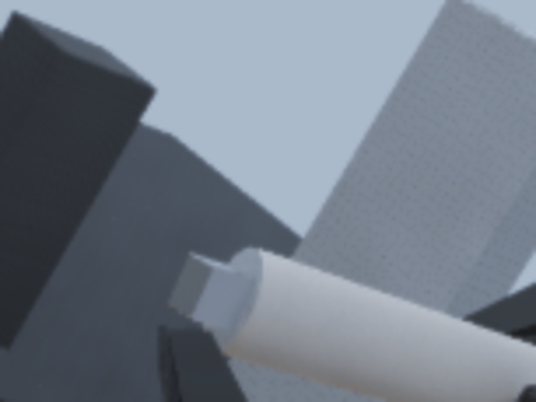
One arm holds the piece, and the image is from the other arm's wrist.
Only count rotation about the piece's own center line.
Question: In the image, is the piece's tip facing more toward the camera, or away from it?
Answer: Toward
